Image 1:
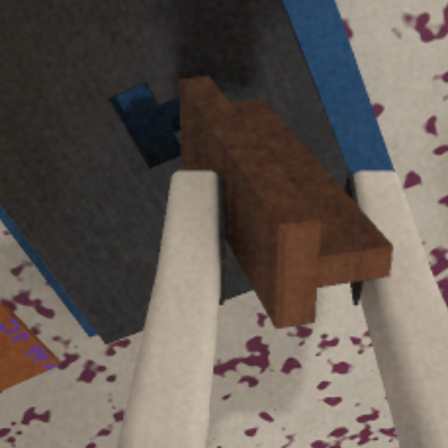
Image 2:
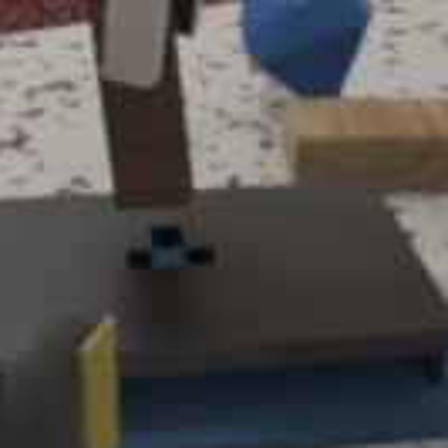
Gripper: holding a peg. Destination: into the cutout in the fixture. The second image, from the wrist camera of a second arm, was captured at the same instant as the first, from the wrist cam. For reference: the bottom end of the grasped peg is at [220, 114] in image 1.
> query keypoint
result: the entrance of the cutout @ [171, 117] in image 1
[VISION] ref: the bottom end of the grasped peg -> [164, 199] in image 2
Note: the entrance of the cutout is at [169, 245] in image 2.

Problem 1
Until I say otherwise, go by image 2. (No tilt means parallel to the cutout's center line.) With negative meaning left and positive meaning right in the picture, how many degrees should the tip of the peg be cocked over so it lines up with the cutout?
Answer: -6°
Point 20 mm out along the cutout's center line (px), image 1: [177, 166]
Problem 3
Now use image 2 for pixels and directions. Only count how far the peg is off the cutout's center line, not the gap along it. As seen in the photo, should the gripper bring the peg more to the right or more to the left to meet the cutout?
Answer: It should bring it more to the right.
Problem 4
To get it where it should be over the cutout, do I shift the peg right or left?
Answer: right
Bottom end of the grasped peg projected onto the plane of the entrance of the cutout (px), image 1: [217, 98]
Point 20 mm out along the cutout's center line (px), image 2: [168, 171]
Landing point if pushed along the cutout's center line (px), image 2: [164, 224]
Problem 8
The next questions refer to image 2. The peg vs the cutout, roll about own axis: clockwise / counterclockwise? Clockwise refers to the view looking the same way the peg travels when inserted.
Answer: Clockwise
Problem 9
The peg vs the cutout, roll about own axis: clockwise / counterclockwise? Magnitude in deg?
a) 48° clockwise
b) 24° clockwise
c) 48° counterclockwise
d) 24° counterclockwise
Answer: b
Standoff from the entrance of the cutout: 7.2 mm
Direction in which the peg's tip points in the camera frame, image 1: [-0.24, -0.47, 0.85]
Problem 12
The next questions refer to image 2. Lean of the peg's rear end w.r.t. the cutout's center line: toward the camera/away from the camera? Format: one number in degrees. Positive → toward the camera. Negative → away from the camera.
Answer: -12
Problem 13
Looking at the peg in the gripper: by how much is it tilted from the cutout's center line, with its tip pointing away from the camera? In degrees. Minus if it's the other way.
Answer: -12
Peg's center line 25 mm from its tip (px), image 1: [254, 159]
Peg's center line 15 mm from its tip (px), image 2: [156, 141]
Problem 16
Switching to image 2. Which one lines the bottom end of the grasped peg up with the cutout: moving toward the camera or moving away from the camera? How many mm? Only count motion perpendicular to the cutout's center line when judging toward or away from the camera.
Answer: 11.6 mm toward
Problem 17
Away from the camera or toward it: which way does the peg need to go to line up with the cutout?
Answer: toward
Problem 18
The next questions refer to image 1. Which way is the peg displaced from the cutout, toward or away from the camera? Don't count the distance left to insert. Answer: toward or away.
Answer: toward
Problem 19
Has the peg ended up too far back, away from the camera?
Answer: No
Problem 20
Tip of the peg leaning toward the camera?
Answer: No
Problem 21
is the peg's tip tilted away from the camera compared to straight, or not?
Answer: yes
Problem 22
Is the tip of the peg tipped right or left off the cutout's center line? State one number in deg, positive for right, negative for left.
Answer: -10
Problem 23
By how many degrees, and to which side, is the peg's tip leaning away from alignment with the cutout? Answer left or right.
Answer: 10 degrees, left
